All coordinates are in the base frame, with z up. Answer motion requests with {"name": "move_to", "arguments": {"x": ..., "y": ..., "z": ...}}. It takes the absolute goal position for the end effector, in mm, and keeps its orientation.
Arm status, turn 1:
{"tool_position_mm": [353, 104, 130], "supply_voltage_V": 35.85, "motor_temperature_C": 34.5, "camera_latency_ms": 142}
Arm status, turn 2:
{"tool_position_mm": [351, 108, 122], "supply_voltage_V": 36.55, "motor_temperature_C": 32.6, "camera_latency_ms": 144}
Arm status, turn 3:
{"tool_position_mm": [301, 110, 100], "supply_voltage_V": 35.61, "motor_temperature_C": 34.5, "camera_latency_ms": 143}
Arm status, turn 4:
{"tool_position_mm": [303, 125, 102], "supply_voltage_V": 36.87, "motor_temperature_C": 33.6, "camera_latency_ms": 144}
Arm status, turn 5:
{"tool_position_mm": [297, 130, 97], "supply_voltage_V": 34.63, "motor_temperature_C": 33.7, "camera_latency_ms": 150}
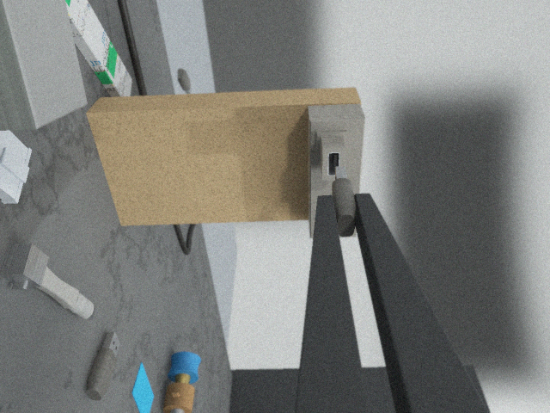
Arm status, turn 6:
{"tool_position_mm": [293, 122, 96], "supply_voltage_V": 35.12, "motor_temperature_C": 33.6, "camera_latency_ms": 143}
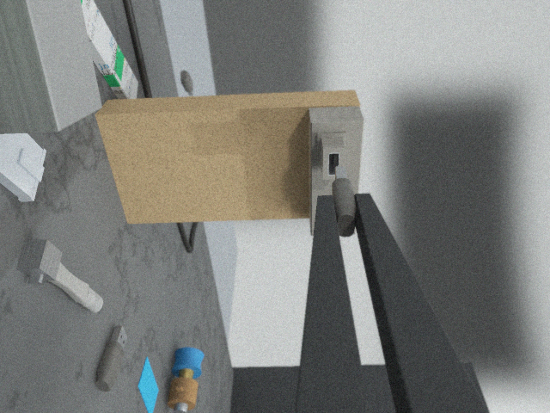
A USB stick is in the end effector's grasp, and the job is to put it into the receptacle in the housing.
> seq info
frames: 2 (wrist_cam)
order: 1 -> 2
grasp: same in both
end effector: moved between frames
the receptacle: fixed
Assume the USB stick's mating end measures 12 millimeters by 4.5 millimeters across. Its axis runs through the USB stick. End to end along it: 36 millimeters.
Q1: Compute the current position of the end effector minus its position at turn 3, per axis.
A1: [-8, 12, -4]
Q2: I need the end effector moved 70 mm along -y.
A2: {"name": "move_to", "arguments": {"x": 293, "y": 52, "z": 96}}
